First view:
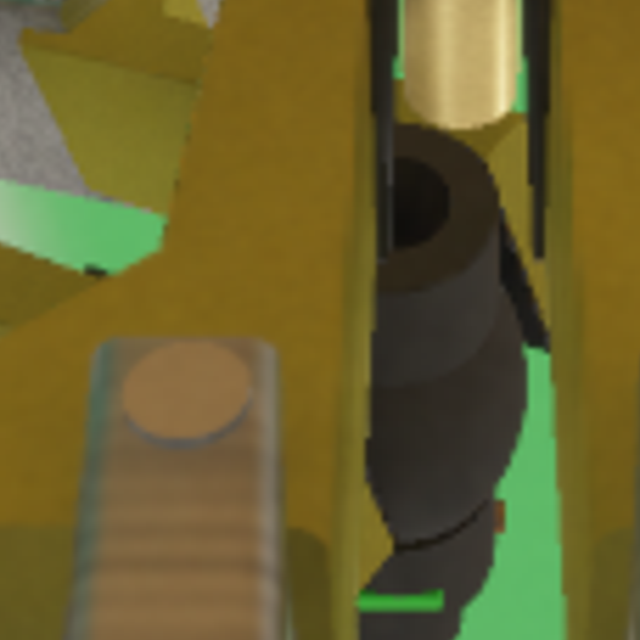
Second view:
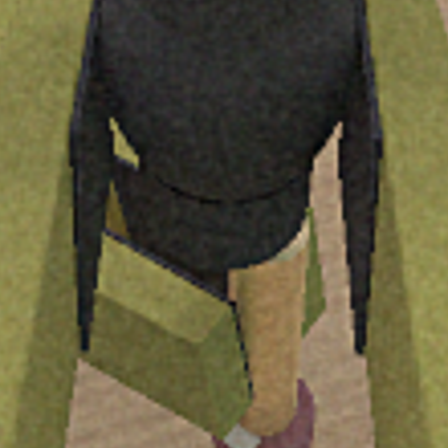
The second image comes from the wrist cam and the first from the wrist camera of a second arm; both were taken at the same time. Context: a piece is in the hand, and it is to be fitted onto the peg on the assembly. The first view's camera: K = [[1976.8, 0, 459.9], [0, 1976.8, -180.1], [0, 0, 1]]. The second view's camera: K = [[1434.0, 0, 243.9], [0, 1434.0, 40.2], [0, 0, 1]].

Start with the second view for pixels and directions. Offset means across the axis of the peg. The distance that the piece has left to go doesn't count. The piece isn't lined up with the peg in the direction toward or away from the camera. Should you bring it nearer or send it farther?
Farther
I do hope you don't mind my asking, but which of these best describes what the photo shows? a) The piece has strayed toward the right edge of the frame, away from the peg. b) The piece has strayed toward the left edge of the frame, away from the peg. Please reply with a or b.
b
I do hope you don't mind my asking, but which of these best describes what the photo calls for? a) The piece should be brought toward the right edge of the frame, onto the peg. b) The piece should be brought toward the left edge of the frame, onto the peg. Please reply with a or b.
a
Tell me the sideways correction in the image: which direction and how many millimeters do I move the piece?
Right, 4.3 mm
